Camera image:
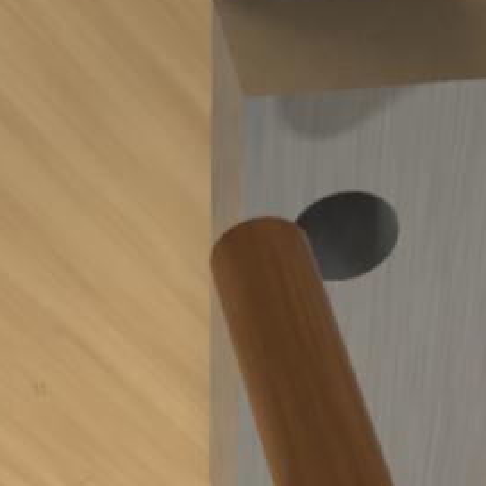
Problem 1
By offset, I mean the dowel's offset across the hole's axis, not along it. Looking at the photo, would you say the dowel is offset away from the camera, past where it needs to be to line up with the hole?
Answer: No

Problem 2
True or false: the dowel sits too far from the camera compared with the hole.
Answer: False

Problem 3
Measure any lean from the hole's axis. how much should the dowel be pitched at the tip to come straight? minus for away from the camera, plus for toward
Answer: -2.3°

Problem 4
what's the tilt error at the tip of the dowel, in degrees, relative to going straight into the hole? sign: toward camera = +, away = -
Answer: +2.3°

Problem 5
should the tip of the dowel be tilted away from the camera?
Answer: yes

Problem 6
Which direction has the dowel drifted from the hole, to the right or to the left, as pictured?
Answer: It has drifted to the left.

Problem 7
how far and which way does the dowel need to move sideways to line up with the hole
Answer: 9 mm right
